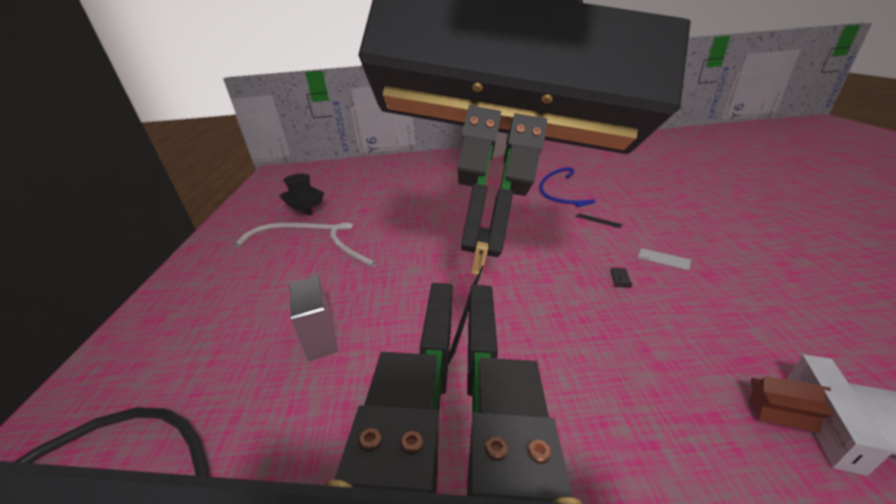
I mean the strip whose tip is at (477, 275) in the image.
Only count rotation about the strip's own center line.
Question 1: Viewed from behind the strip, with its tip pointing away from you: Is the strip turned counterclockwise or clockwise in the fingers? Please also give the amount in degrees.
20° clockwise
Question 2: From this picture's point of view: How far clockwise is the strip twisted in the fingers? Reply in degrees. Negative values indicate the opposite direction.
20
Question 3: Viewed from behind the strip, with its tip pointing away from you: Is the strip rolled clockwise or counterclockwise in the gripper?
Clockwise
